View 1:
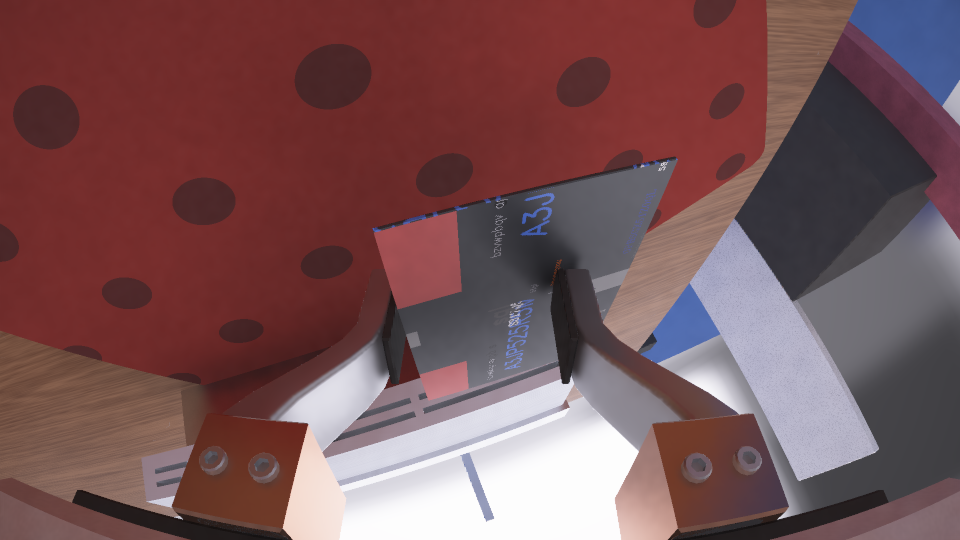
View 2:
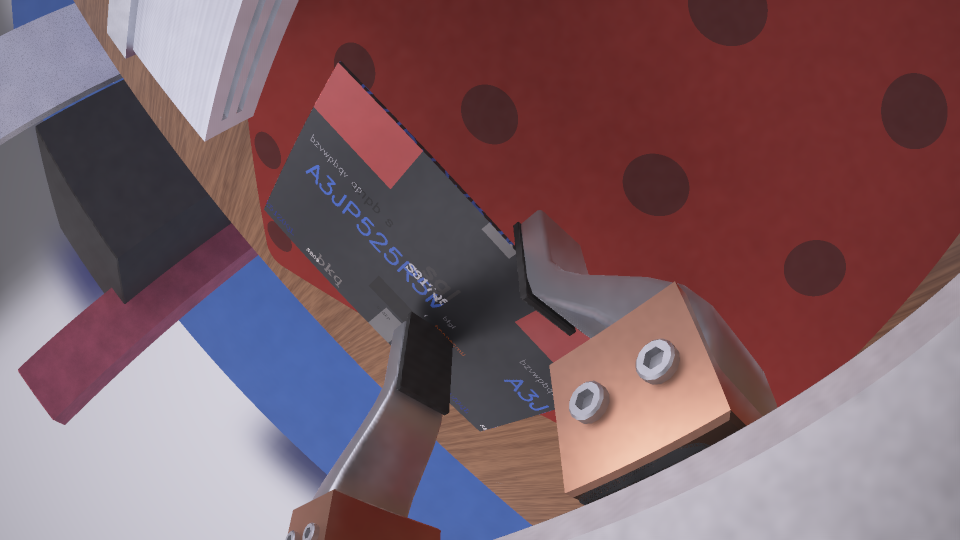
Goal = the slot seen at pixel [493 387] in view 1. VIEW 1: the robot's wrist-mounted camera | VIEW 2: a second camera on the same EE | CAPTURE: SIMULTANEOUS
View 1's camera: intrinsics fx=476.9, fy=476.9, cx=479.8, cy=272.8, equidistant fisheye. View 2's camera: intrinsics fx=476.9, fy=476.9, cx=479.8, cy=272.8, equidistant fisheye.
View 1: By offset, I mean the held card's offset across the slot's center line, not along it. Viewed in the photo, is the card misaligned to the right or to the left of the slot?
Right
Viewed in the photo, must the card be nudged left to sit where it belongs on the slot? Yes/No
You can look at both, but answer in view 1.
Yes
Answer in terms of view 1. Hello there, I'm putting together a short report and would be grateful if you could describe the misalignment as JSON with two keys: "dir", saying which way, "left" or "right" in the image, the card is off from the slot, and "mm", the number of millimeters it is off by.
{"dir": "right", "mm": 5.3}
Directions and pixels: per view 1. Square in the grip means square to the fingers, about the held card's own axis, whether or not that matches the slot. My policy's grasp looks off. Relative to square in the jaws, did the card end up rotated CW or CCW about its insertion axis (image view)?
CCW
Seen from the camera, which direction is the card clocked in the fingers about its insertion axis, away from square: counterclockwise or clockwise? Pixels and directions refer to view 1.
counterclockwise
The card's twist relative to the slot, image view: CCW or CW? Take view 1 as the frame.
CW
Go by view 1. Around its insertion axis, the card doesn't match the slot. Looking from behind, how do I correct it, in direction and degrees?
Counter-clockwise by 2°
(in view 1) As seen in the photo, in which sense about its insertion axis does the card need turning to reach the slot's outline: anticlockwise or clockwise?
anticlockwise
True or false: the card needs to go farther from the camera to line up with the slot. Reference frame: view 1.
True
